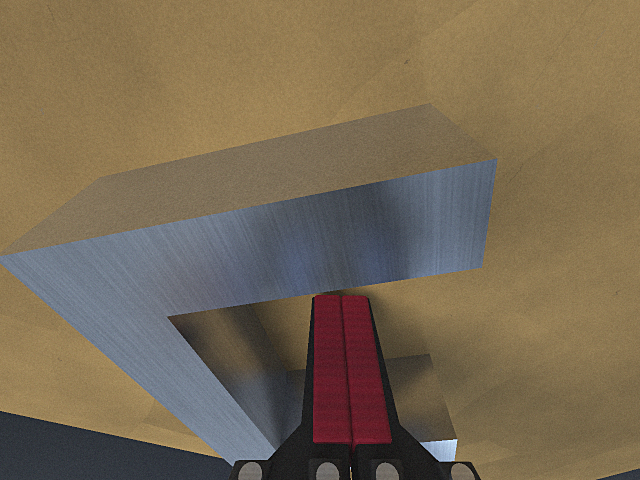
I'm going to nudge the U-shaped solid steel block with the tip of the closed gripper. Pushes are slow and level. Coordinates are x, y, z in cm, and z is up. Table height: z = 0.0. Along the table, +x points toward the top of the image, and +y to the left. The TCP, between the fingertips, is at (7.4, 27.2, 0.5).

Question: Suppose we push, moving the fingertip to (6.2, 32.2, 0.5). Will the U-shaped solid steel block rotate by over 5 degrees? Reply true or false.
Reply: false

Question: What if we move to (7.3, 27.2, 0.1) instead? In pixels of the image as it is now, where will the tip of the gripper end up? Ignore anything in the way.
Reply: (338, 302)
